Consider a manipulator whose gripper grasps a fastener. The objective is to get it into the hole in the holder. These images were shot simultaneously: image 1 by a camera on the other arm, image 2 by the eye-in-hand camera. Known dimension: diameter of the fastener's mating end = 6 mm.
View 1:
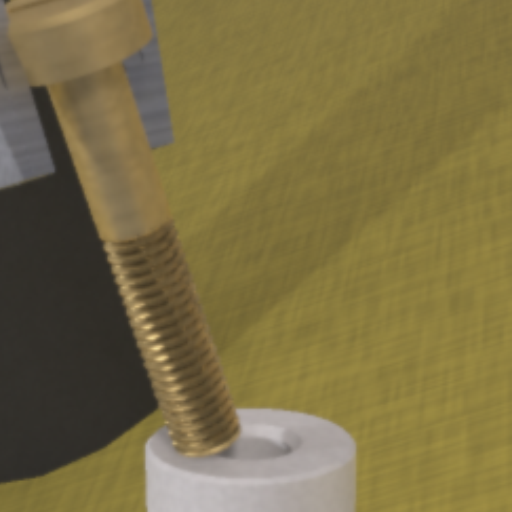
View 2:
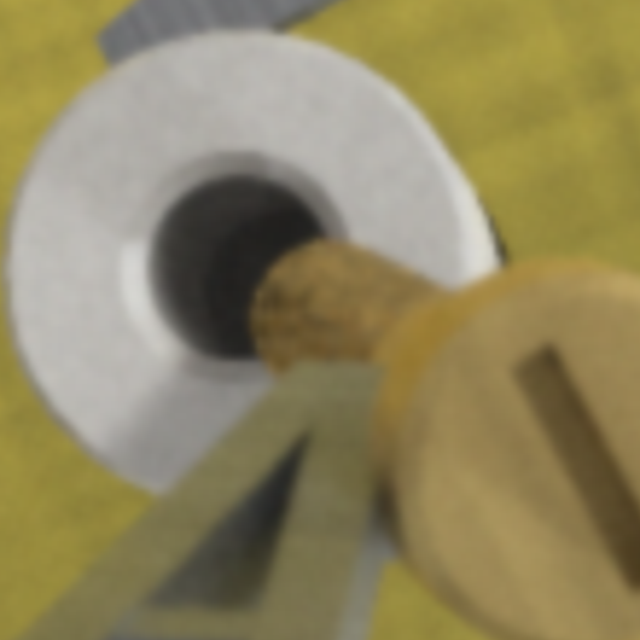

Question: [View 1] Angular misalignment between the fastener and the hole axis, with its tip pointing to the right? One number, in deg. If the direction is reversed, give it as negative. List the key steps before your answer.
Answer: Tip at (208, 439)
30 mm back along its center line: (93, 101)
If it were straight, that would be at (202, 72)
The difference has a component of 106.8 px to the left
At about 13.24 px/mm, that's 106.8 / 13.24 = 8.1 mm
Its rear end leans asin(8.1 / 30) = 16° that way, so its tip points to the right
Answer: 16

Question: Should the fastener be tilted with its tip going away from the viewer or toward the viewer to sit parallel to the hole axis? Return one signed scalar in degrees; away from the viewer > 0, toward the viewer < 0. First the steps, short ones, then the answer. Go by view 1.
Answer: If it were straight, the fastener would be seen about 70° from end-on
It's seen about 62° from end-on
Its rear end leans 70 - 62 = 8° toward the viewer, so its tip points away from the viewer
Answer: -8

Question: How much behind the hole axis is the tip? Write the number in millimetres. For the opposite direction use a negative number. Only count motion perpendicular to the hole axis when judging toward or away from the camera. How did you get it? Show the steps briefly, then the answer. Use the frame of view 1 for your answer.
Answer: Tip at (208, 439), hole at (250, 441)
Gap along the axis ≈ 1.0 mm
Pushed straight in, it lands at (208, 450)
Its miss has a component of 8.1 px toward the viewer
Scale that way ≈ 4.19 px/mm
Offset = 8.1 / 4.19 = 1.9 mm
Answer: -1.9
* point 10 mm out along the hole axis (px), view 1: (249, 327)
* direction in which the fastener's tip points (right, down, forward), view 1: [0.26, 0.85, 0.45]
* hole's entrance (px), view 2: (236, 266)
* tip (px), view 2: (328, 318)
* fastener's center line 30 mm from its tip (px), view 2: (524, 431)
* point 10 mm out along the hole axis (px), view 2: (210, 253)
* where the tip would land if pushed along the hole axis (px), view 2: (330, 319)
